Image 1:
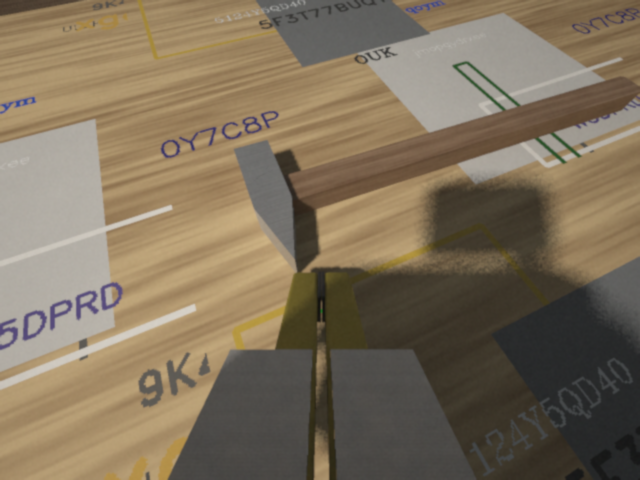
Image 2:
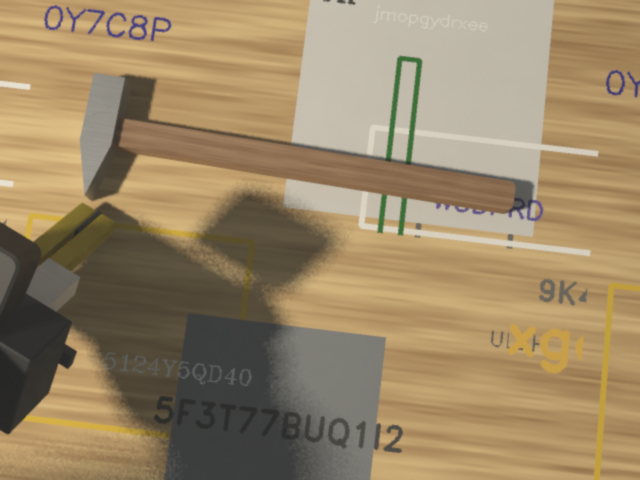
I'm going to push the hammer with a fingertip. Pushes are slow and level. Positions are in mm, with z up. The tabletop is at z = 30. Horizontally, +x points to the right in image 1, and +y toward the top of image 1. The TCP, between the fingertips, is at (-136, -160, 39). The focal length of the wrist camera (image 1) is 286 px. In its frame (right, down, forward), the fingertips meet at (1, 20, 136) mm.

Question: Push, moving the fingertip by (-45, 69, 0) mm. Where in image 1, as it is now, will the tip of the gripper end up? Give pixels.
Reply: (245, 171)

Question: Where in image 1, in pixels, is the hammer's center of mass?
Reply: (309, 184)

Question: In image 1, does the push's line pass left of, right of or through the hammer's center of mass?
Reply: Left of it

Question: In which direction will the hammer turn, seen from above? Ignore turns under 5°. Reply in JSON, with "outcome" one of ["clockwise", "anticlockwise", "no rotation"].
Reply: {"outcome": "clockwise"}
